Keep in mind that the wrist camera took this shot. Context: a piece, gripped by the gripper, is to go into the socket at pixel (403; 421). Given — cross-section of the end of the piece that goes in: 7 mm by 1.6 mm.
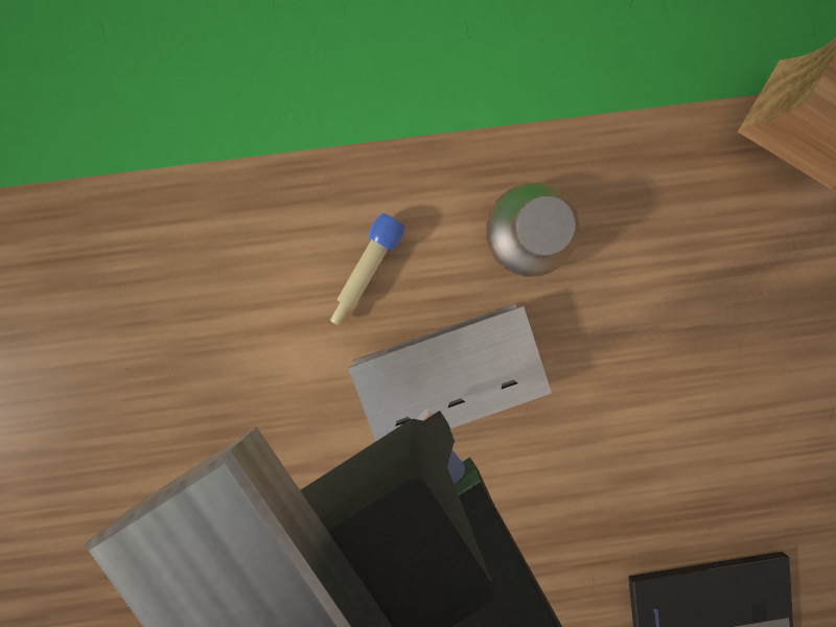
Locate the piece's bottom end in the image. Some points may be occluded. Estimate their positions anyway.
(423, 413)
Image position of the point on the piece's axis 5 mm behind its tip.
(424, 417)
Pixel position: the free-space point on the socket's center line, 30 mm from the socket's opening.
(402, 449)
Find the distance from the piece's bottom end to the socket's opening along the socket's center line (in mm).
12.5 mm
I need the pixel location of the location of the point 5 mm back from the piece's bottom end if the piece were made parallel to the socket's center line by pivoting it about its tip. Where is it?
(424, 418)
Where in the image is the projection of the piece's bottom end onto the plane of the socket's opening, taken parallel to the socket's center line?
(422, 404)
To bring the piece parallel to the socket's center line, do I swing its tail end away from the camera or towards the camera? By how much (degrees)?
Away, 3.3°
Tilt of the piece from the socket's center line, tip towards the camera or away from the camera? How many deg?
Away, 3.3°
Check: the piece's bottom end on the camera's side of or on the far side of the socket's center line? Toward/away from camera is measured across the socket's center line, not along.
Camera's side
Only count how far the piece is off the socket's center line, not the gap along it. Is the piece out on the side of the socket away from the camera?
No
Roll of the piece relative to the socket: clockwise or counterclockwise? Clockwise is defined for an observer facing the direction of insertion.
Counterclockwise
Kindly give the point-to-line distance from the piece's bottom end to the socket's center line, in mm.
11.5 mm
